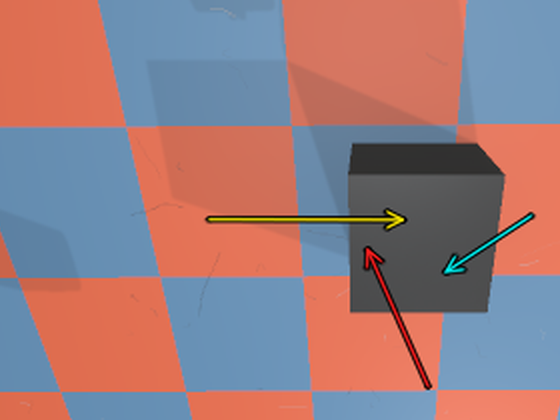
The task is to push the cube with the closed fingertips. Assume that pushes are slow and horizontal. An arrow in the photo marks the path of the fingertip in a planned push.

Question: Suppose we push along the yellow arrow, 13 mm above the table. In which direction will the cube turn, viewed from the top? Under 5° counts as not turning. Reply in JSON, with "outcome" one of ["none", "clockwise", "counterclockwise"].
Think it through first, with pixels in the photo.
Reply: The push goes from [208, 219] to [402, 219].
In the photo, it goes mostly right.
The center of mass is at [416, 224]. Projected to the push's height, it's at [415, 219].
The push's line passes through the center of mass.
Pushing right, through the center of mass, slides it with almost no turn.
Answer: {"outcome": "none"}
